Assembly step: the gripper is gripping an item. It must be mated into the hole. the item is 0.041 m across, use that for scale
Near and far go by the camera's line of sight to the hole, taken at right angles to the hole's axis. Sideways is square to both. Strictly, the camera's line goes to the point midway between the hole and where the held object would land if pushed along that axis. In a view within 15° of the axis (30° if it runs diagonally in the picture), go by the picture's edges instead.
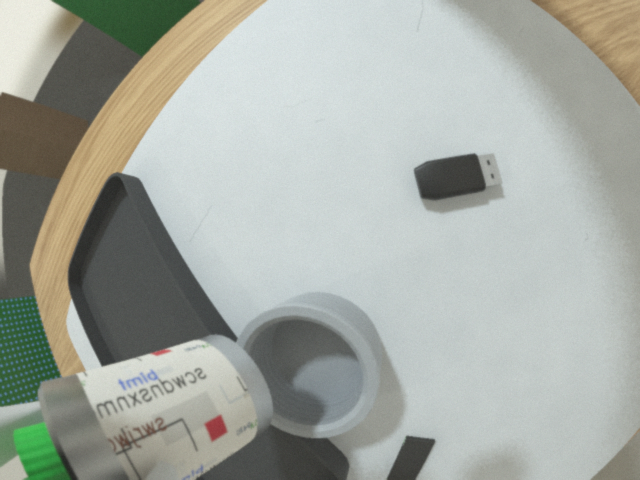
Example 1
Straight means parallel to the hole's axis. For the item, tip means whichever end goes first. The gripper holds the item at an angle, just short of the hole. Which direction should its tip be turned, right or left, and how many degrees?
Left, 10 degrees
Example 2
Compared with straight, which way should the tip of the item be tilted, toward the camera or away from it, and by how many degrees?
Away from the camera, 11°
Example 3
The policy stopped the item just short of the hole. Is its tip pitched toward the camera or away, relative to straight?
Its tip is pitched toward the camera.
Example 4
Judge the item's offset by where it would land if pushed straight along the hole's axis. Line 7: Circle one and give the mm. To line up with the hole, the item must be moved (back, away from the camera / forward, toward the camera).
Forward, toward the camera, 15.6 mm
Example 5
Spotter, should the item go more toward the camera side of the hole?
Yes
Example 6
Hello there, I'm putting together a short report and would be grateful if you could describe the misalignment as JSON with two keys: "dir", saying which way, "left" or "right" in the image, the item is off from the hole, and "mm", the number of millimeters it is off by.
{"dir": "left", "mm": 16.4}
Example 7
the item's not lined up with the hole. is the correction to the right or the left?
to the right
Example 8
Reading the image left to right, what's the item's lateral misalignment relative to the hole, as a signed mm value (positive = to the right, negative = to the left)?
-16.4 mm
